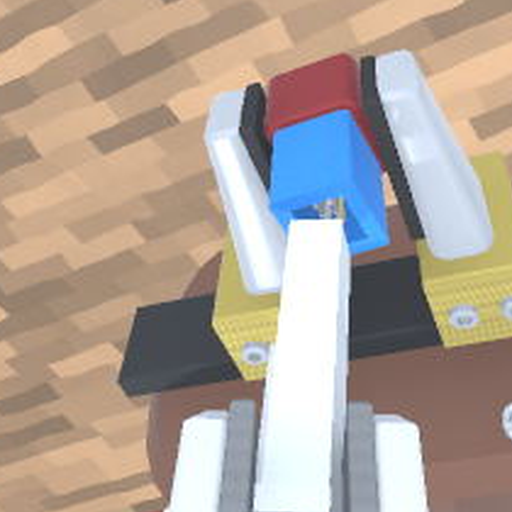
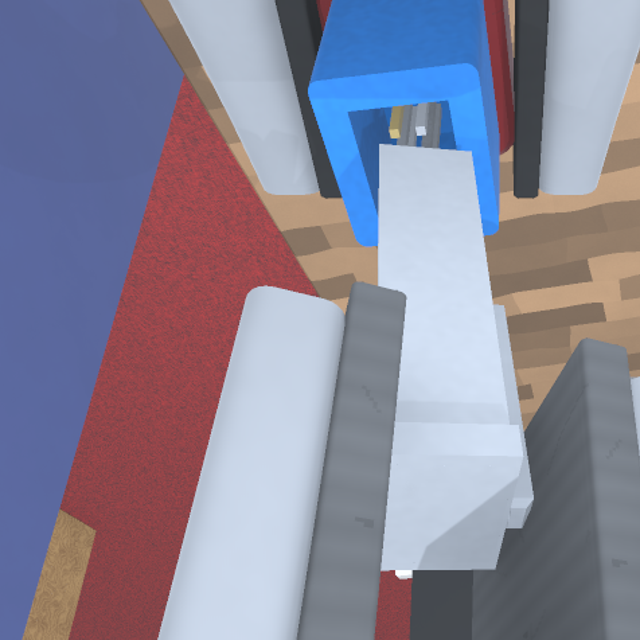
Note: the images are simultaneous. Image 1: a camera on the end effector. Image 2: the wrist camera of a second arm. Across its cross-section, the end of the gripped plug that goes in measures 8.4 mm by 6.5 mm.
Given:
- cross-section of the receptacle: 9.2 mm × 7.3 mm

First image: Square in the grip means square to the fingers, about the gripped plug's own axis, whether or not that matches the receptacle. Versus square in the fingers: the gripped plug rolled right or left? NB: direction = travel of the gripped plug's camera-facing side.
Left
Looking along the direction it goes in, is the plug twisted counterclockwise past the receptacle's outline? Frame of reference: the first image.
No.
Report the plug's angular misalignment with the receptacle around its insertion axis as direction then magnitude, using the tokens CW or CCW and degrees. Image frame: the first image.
CW 15
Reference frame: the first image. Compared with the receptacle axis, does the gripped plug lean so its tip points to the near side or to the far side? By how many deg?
Near side, 5°
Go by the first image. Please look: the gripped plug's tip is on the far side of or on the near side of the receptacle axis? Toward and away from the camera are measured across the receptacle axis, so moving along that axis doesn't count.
Near side
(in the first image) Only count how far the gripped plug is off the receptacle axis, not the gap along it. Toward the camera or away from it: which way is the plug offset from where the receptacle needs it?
Toward
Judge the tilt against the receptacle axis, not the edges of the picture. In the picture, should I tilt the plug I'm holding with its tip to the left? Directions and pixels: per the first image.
Yes
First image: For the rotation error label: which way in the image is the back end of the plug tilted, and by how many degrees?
Left, 4°
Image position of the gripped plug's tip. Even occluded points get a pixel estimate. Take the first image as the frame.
[320, 237]
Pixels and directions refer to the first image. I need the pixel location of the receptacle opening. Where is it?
[330, 224]
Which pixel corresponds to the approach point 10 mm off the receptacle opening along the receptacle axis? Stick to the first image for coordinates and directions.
[331, 296]
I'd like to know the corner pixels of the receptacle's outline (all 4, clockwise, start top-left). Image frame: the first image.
[290, 211], [341, 195], [368, 238], [319, 252]
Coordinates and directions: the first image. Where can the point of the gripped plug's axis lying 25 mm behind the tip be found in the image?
[304, 472]
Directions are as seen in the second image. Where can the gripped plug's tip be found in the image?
[422, 200]
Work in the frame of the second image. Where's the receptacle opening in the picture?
[411, 165]
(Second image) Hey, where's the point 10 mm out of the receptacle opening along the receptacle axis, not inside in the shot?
[401, 251]
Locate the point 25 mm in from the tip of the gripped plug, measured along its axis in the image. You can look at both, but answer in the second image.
[436, 452]
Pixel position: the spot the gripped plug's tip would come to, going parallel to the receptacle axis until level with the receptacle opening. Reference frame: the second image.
[424, 179]
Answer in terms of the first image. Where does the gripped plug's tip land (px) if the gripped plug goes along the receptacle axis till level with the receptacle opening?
[320, 220]
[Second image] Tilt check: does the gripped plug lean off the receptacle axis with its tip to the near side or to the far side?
Far side
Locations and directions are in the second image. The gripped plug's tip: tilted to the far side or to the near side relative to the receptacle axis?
Far side
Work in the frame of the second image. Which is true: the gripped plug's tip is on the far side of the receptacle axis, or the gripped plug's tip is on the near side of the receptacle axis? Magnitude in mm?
Far side, 1.1 mm
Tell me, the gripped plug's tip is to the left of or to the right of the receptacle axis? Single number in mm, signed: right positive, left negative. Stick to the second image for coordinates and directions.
1.1
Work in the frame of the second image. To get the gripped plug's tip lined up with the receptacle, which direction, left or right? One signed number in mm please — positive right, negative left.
-1.1
